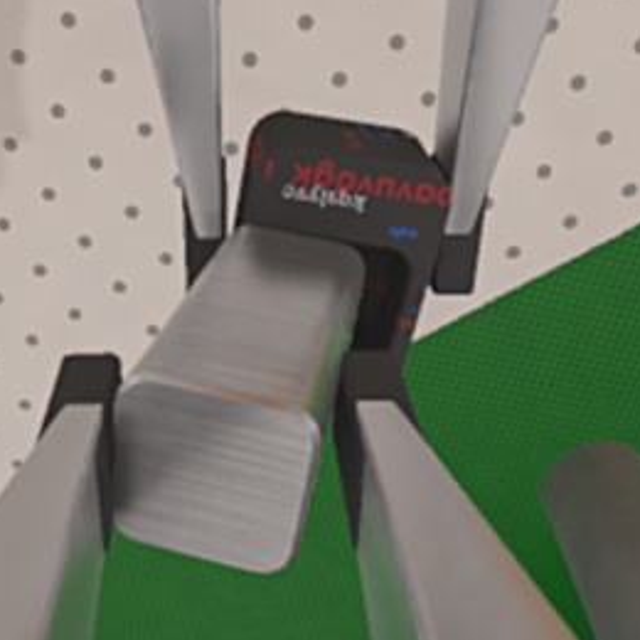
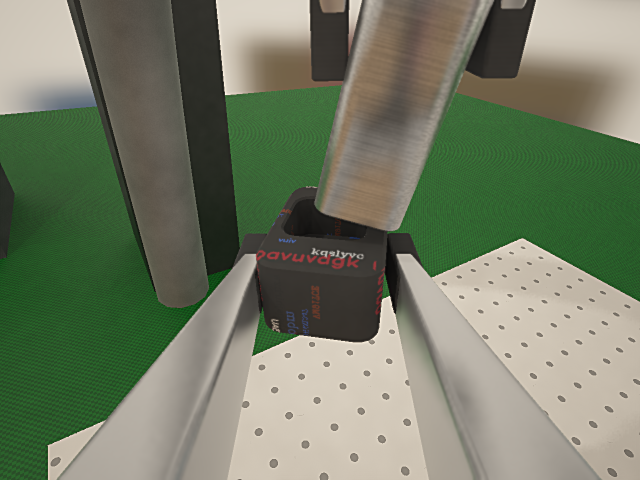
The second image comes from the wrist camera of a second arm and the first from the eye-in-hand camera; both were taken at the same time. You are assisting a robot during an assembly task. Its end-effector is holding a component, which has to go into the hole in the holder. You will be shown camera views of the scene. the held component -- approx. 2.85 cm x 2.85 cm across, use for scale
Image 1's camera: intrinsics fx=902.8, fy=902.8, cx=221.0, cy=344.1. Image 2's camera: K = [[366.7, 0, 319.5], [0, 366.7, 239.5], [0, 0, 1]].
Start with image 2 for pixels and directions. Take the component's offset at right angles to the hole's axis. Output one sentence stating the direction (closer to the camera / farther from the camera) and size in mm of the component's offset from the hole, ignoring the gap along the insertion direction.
The component is 5.6 mm closer to the camera.

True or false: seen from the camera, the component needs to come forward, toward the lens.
False

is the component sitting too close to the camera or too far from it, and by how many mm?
too close to the camera, 5.6 mm

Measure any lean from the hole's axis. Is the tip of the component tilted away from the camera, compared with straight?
Yes

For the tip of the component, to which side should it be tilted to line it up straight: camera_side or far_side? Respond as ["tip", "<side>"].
["tip", "camera_side"]

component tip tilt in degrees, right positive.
-13

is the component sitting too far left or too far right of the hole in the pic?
too far right

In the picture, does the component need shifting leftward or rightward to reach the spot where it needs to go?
It needs shifting leftward.

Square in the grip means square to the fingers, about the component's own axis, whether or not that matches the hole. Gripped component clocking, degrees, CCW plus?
-8°

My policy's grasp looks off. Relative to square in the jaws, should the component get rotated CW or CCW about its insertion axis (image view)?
CCW
